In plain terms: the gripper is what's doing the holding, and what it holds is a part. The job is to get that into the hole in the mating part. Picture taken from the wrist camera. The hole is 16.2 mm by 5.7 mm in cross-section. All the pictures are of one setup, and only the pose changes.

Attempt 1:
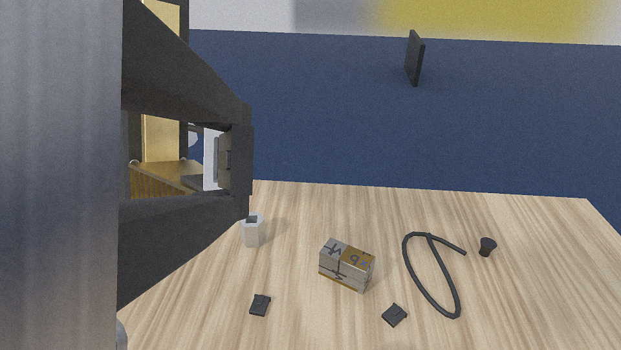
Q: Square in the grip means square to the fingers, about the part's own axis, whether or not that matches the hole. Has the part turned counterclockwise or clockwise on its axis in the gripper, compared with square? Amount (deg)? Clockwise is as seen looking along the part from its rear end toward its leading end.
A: 0 deg

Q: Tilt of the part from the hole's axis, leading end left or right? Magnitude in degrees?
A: Left, 19 deg

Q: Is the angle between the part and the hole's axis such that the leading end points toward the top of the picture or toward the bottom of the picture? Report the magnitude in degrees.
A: Down, 10 deg

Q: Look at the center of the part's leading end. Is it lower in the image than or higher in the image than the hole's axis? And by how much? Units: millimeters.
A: Higher, 3.2 mm

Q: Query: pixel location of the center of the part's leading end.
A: (226, 161)

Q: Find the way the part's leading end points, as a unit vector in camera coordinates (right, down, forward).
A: [-0.41, -0.03, 0.91]

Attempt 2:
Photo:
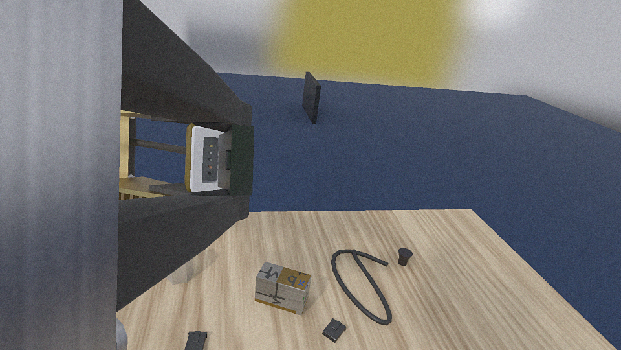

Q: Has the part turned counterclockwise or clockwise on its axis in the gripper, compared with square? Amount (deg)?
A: 0 deg

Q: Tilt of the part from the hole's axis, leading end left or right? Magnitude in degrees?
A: Left, 3 deg

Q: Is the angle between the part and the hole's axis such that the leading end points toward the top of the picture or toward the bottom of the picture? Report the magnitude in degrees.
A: Down, 4 deg

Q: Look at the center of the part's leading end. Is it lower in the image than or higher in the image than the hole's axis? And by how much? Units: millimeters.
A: Higher, 1.3 mm

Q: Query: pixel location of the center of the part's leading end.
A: (226, 161)

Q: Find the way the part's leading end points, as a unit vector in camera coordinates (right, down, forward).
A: [-0.41, -0.03, 0.91]
